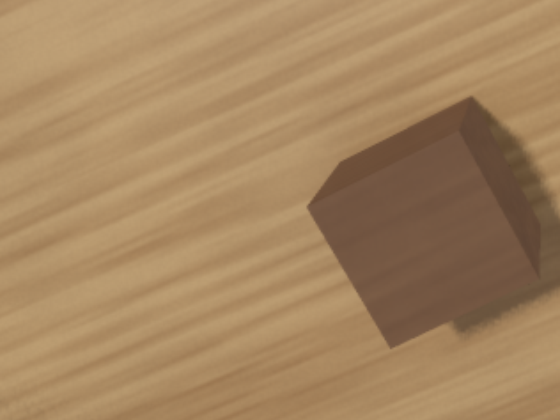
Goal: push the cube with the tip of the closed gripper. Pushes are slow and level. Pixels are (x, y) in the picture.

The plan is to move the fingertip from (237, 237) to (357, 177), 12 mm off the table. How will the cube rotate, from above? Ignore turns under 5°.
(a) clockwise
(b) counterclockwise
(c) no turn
a
